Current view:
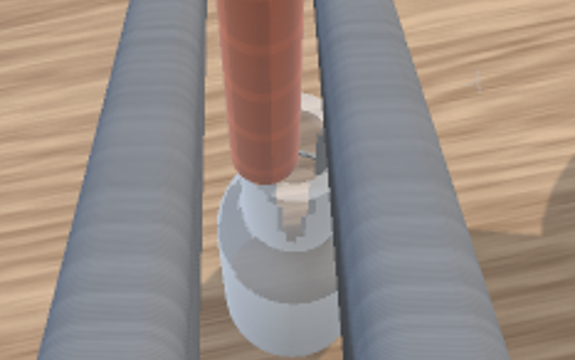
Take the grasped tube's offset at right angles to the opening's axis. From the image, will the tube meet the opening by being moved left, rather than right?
No

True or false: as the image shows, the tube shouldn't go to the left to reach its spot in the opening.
True

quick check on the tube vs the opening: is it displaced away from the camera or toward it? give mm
toward the camera, 1.4 mm

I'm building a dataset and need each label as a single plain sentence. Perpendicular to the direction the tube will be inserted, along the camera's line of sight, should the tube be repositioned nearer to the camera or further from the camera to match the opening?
It should be repositioned further from the camera.
